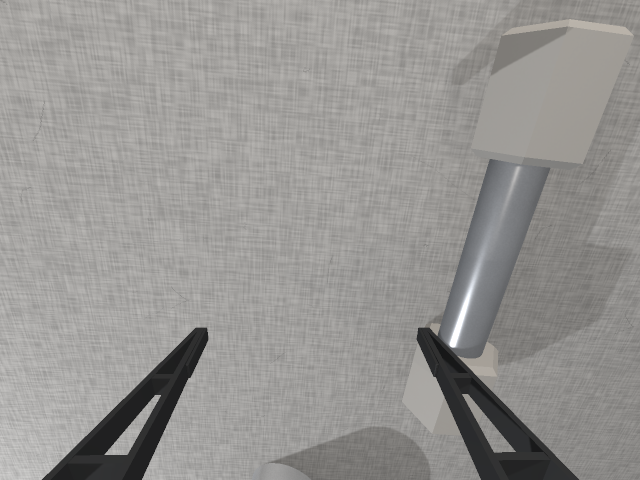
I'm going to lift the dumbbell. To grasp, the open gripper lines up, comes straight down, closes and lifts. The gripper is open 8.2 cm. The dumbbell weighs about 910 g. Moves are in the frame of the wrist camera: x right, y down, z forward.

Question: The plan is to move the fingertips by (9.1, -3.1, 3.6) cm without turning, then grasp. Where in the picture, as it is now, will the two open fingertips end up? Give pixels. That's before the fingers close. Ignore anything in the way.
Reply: (414, 250) and (574, 250)

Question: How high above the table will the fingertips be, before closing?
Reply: 1.7 cm

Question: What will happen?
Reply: It's held firmly, and lifts cleanly.

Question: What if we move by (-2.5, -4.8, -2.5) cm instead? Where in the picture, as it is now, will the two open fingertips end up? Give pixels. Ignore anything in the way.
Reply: (100, 201) and (363, 203)

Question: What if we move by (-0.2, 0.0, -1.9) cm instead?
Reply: (183, 349) and (429, 349)
